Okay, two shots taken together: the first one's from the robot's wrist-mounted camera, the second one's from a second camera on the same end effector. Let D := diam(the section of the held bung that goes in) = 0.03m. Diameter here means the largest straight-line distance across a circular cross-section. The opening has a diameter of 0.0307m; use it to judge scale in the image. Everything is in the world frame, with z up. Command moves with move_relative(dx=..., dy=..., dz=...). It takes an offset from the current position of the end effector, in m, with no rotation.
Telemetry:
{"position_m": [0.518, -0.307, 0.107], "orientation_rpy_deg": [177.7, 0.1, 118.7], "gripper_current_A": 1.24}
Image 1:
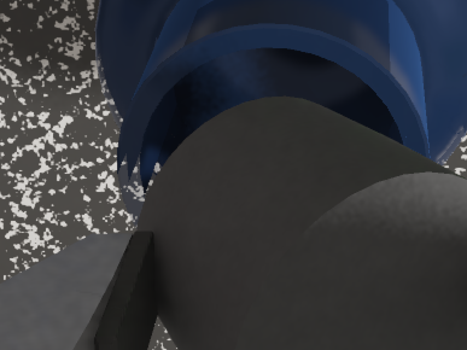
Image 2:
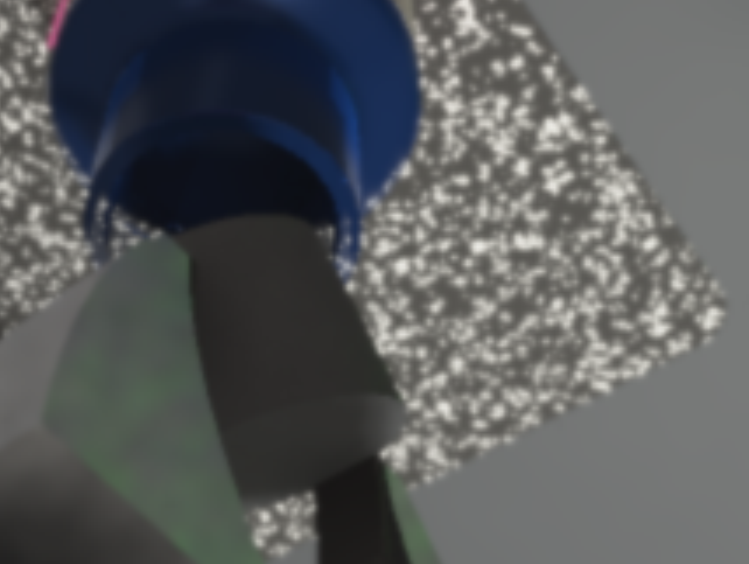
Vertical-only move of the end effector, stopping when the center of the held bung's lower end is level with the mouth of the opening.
move_relative(dx=0.000, dy=0.000, dz=-0.011)

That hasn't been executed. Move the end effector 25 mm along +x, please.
move_relative(dx=0.025, dy=0.000, dz=0.000)

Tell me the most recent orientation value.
[177.7, 0.1, 118.7]
